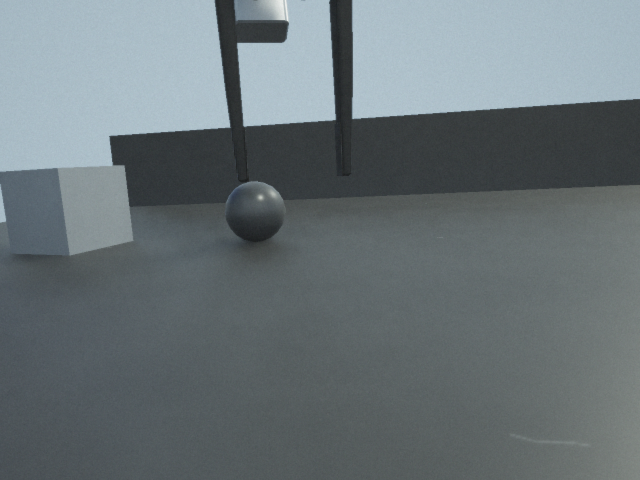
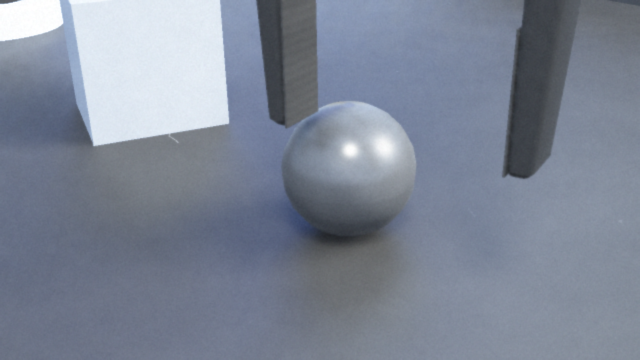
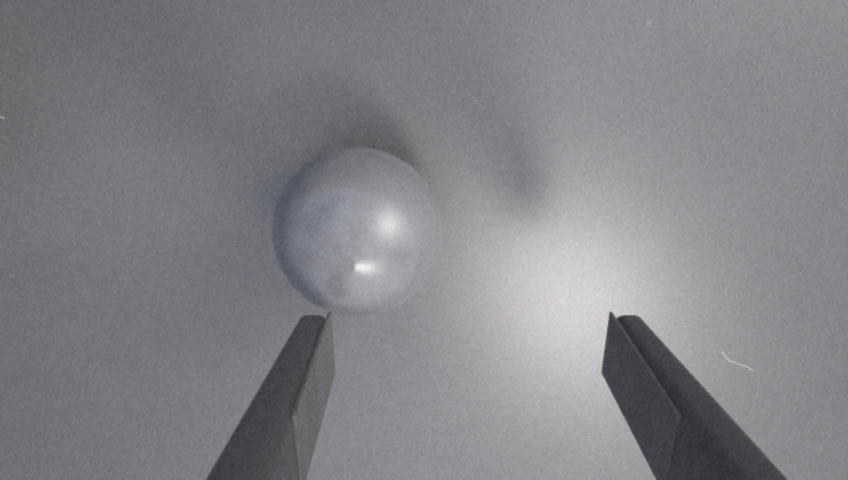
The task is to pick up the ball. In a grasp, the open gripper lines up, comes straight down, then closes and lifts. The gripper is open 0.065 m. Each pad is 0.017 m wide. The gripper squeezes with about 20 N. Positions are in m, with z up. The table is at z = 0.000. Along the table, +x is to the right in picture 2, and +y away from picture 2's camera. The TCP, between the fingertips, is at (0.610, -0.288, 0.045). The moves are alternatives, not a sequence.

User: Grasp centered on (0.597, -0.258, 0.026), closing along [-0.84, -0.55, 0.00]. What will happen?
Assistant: It's held firmly, and lifts cleanly.

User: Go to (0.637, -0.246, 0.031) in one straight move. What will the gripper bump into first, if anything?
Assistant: The ball
